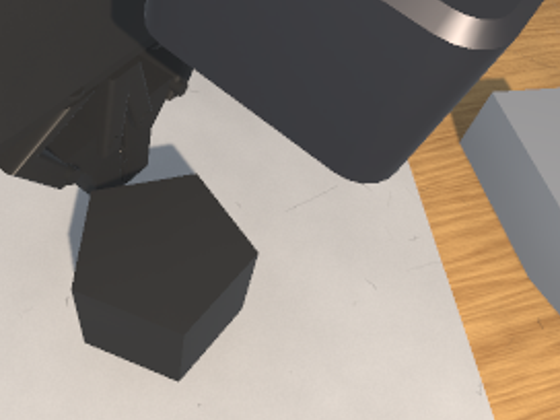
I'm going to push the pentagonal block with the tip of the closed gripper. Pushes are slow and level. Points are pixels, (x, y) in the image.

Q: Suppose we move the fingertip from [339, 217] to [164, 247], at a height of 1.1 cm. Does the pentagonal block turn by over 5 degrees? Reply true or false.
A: true
